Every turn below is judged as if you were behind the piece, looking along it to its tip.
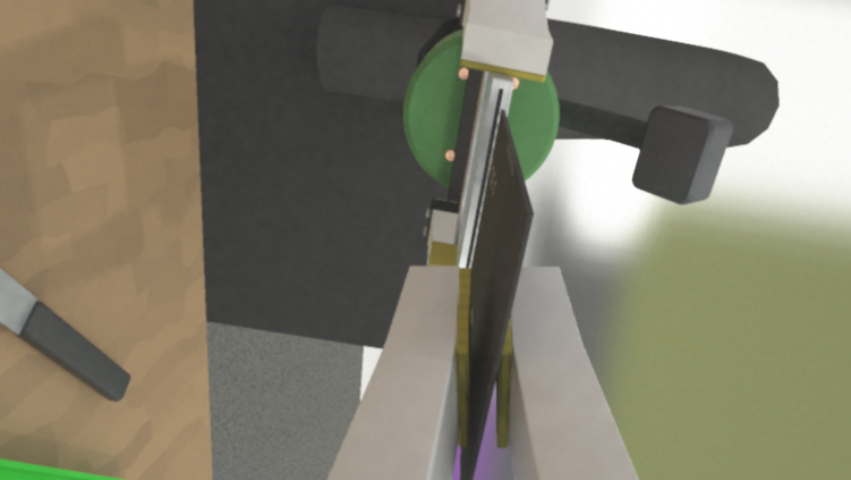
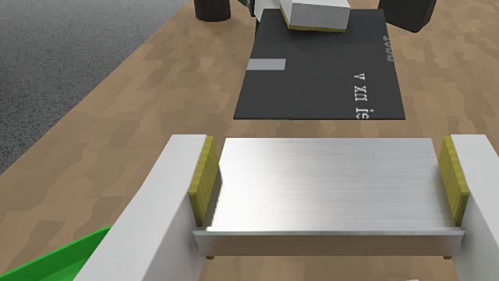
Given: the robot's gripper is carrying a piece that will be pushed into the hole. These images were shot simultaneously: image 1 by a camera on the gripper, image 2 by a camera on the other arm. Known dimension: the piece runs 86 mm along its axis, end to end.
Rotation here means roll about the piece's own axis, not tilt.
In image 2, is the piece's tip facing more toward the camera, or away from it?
Toward
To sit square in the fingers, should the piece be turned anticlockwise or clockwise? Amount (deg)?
10 deg anticlockwise
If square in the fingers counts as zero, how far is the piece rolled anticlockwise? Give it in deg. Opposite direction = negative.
-10
